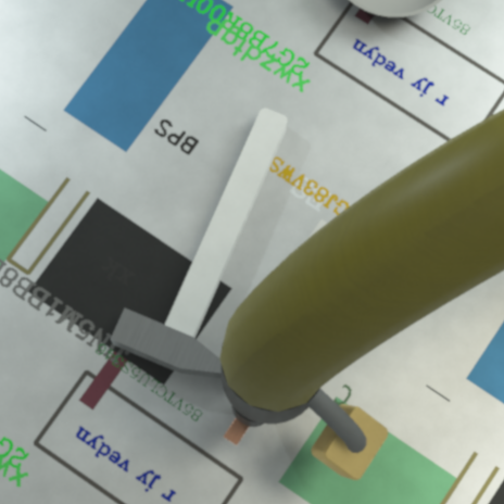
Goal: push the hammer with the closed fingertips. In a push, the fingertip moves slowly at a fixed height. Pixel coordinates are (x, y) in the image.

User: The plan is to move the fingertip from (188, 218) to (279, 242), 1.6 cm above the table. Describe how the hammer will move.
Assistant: It slides, and turns clockwise by about 30° (seen from above).
